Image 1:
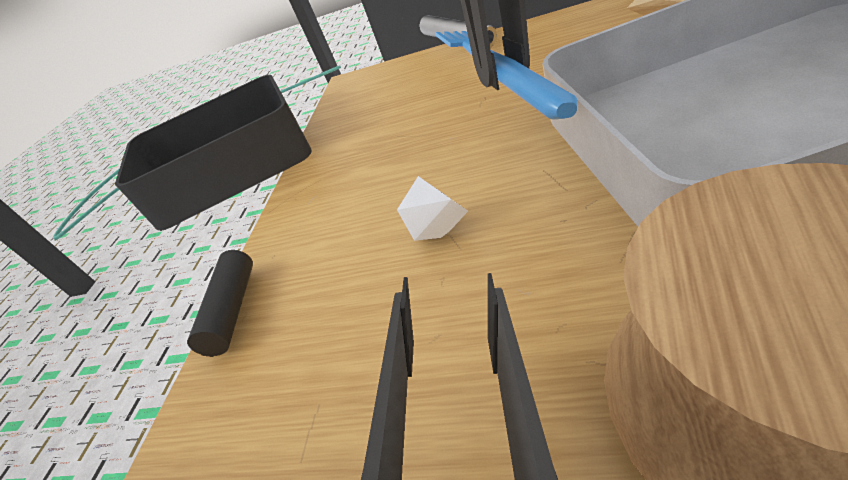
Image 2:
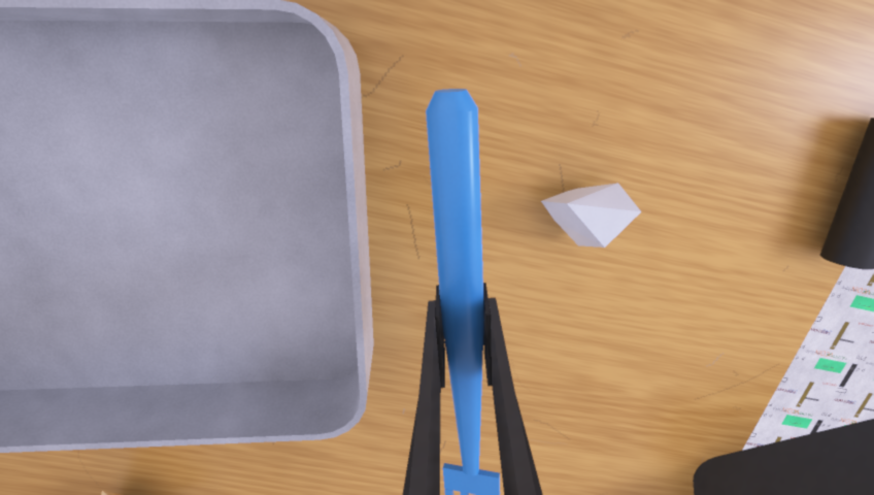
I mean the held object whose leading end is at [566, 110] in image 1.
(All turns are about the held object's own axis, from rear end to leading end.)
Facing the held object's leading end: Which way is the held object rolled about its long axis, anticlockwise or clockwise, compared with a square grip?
Clockwise
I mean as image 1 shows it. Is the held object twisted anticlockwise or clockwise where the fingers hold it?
Clockwise
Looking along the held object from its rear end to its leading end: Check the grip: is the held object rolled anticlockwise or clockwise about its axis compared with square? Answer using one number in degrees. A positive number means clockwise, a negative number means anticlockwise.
-14
